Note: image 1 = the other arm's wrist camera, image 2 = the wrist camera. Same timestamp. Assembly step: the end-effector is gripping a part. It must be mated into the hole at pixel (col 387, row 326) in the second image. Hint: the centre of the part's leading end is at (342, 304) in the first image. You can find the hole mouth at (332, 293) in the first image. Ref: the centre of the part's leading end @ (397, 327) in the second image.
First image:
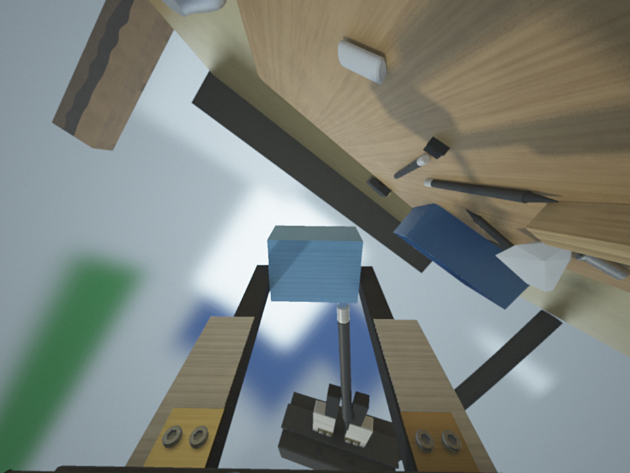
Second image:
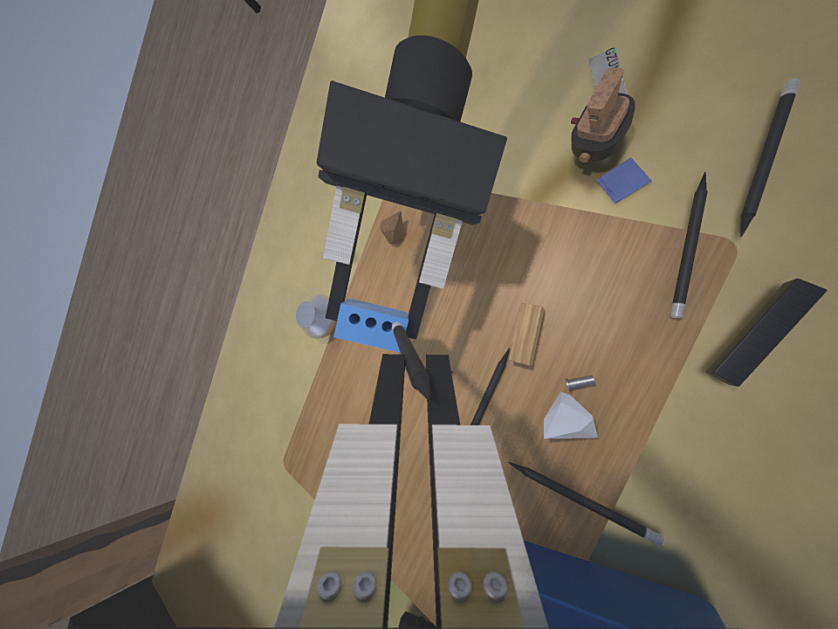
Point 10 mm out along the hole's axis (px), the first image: (331, 305)
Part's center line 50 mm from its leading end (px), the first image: (345, 358)
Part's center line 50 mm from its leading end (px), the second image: (403, 342)
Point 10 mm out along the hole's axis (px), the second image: (386, 329)
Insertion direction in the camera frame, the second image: [-0.07, -0.16, 0.98]
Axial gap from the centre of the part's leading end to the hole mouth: 6.8 mm
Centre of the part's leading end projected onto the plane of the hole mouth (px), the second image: (397, 325)
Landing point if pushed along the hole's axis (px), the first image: (343, 296)
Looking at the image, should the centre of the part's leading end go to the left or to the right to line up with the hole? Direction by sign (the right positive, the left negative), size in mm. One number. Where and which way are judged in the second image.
-8.3
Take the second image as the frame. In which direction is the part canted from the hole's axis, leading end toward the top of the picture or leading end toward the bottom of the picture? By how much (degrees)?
Up, 0.6 degrees
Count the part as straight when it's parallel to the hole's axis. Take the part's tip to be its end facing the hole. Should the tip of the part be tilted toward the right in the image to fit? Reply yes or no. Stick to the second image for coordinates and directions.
yes
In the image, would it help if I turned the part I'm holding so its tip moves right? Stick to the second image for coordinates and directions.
Yes
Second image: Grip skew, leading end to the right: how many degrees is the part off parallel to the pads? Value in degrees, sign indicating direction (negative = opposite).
-8.9
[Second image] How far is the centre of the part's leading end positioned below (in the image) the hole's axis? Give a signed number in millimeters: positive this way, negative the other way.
-0.9
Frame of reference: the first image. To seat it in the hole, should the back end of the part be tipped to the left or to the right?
left
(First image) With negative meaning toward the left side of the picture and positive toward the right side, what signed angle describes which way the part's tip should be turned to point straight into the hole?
+5.1°
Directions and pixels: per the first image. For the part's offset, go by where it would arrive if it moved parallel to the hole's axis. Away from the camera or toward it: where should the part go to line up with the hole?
Away from it
